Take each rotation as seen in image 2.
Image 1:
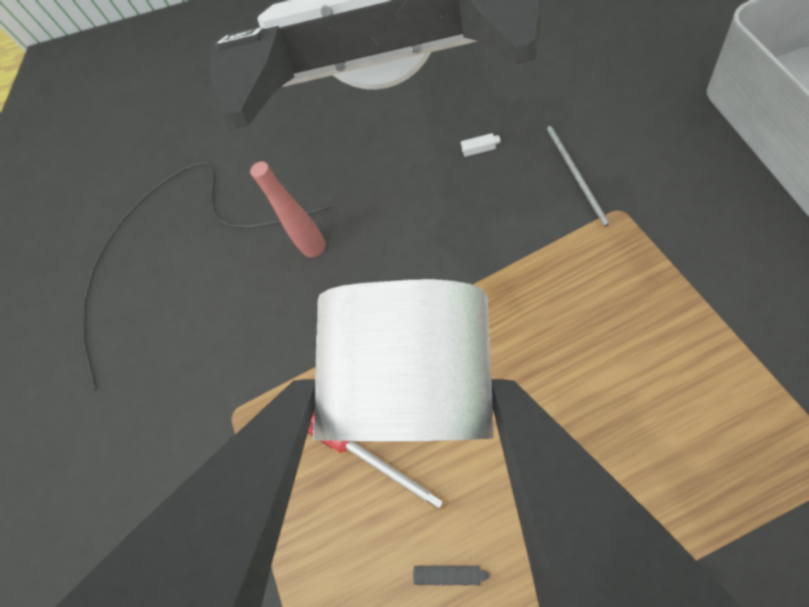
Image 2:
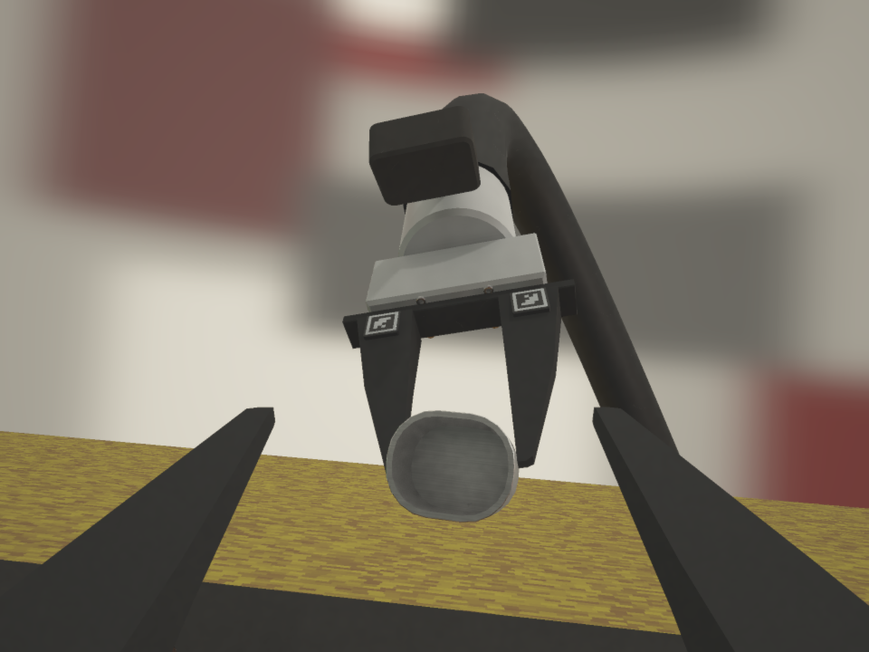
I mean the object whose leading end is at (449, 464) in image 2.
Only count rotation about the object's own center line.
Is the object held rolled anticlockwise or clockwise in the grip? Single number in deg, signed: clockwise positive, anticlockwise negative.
13
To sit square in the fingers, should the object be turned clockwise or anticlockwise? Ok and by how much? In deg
anticlockwise, 13 deg
